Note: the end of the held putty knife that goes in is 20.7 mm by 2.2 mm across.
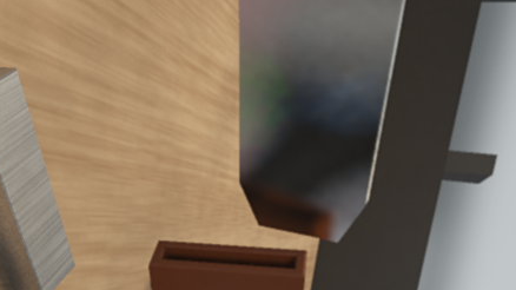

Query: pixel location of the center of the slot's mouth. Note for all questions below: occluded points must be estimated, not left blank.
[228, 256]

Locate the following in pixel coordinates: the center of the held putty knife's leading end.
[298, 232]

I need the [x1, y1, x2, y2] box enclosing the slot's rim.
[161, 245, 295, 267]

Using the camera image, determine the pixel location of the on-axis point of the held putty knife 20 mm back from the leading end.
[308, 117]

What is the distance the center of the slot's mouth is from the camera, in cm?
9.2 cm

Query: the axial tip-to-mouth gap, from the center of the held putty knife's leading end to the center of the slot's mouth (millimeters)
0.8

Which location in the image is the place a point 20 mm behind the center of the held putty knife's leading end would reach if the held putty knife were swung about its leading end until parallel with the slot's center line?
[308, 117]

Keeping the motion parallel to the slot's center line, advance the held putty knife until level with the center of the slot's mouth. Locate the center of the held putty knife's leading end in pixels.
[297, 236]

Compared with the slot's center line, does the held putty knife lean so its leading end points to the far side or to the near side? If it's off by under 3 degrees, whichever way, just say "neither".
neither

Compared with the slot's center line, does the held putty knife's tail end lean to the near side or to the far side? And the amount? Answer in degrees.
0 degrees

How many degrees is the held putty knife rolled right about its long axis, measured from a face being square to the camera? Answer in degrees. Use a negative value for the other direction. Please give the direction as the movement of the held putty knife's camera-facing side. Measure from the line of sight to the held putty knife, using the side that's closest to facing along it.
-15

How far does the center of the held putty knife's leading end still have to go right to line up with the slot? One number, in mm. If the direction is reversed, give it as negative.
-11.5

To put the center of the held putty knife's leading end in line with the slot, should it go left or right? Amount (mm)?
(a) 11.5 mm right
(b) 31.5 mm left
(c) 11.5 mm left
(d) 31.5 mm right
c

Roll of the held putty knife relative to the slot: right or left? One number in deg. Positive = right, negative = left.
-14

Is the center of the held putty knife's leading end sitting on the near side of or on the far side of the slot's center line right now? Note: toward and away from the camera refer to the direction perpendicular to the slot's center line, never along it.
Far side

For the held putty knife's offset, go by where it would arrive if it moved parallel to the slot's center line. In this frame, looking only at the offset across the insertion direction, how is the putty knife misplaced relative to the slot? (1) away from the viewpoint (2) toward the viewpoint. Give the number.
1

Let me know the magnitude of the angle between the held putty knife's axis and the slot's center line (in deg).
0
